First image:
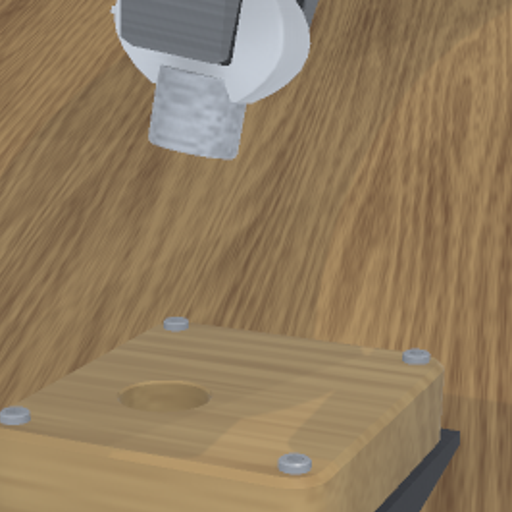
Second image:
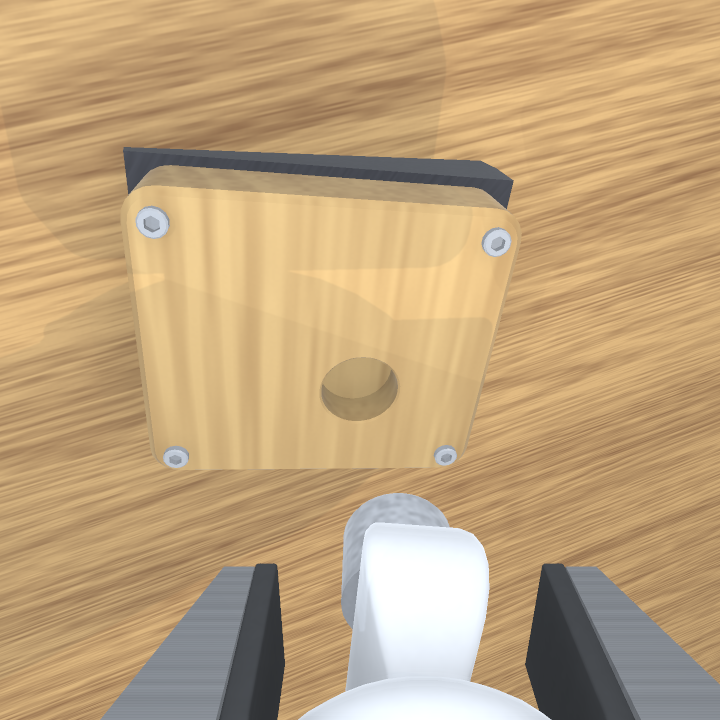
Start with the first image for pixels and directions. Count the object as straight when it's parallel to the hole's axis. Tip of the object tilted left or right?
Left

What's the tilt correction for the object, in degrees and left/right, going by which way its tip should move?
11° right

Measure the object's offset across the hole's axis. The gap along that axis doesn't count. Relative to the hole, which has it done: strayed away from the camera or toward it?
toward

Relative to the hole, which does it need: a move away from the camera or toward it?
away

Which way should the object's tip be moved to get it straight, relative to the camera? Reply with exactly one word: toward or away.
away

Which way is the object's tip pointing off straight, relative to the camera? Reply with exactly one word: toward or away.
toward

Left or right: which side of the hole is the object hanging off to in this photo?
right

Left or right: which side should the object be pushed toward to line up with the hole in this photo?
left

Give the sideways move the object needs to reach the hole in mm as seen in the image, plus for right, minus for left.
-5 mm
